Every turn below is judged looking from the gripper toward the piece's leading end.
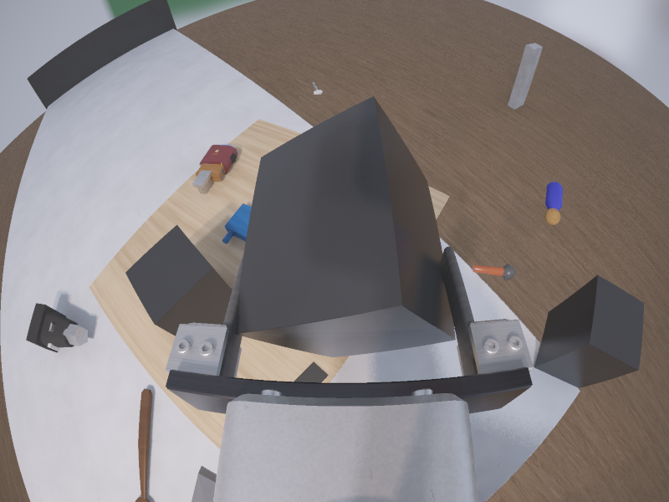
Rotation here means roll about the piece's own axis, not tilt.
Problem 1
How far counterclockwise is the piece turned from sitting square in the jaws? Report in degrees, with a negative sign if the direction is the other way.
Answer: 30
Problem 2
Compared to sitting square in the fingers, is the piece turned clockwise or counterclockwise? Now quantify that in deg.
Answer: counterclockwise, 30 deg
